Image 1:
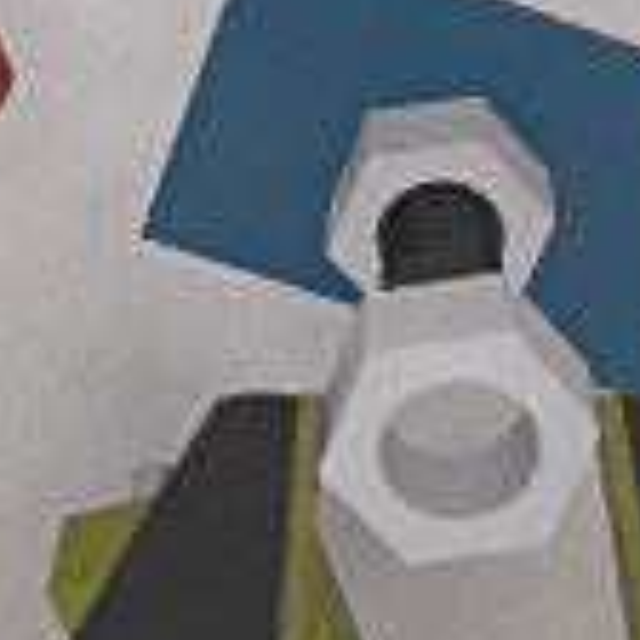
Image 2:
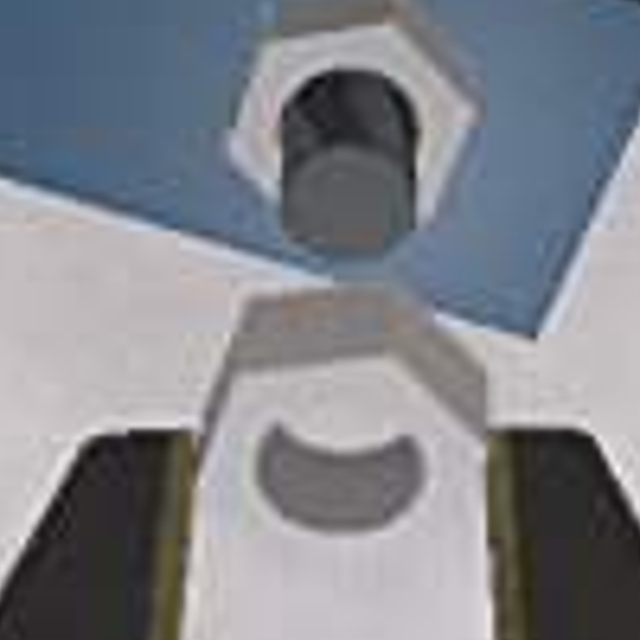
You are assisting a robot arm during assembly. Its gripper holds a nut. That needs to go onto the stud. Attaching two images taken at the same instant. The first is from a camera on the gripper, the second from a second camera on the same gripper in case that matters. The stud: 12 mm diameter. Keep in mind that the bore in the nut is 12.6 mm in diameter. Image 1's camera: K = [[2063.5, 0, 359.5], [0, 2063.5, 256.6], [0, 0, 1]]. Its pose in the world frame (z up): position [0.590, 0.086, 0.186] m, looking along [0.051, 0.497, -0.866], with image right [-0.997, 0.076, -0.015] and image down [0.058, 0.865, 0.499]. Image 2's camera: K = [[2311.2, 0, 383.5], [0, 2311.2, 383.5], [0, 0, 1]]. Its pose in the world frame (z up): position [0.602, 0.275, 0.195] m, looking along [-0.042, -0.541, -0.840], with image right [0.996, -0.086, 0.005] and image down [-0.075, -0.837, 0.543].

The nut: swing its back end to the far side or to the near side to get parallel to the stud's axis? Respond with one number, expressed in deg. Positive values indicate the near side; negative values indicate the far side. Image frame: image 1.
-4
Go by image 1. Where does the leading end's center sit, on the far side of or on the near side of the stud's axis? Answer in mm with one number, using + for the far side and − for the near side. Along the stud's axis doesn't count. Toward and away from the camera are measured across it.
-5.0
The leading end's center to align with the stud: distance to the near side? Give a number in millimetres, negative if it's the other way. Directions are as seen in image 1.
-5.0
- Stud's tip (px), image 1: [443, 309]
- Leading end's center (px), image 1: [451, 385]
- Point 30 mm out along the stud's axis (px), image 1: [451, 509]
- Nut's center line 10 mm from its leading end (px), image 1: [459, 450]
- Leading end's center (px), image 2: [345, 387]
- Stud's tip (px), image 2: [348, 204]
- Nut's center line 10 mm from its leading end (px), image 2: [339, 468]
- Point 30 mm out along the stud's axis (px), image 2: [345, 403]
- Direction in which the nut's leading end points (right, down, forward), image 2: [0.03, -0.60, 0.80]
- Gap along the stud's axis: 20.1 mm
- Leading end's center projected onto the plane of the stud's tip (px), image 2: [347, 257]
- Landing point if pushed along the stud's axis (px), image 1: [446, 262]
